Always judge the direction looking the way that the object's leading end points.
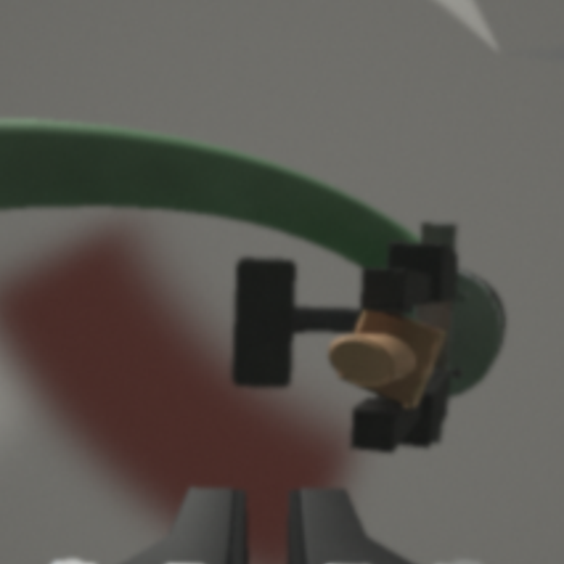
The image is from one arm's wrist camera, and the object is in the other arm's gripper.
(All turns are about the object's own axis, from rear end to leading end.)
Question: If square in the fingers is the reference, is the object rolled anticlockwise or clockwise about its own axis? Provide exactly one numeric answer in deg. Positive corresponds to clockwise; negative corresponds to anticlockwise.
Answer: -17
